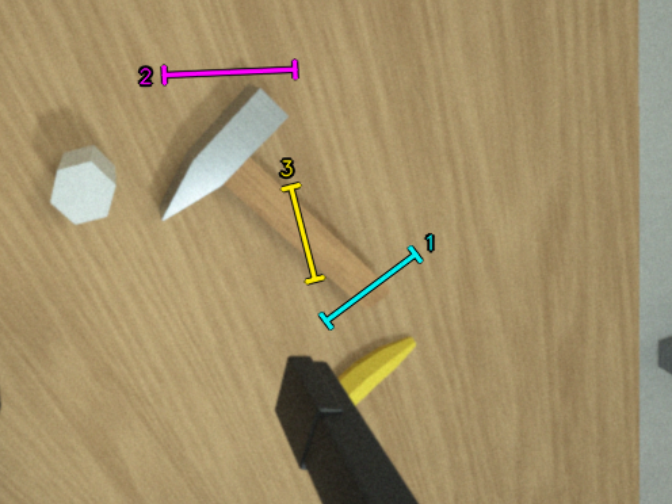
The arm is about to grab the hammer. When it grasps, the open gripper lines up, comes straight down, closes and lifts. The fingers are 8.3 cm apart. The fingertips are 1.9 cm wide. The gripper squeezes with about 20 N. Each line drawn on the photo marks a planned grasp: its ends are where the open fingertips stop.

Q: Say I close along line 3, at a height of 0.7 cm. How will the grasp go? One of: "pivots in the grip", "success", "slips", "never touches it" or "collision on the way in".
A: collision on the way in
